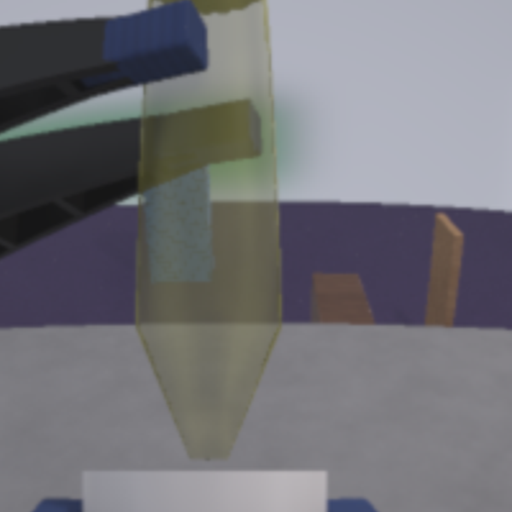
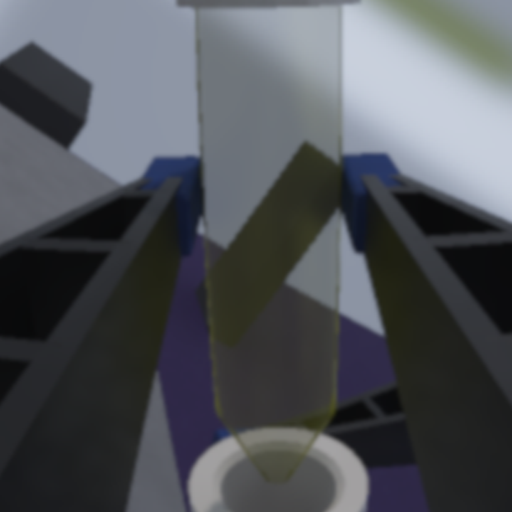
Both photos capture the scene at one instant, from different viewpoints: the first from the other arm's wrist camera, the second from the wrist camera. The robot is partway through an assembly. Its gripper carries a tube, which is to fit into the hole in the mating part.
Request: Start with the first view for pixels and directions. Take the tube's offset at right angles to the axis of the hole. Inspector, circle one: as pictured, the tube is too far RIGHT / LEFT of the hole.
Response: Right
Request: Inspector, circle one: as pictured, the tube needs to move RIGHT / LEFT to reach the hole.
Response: Left
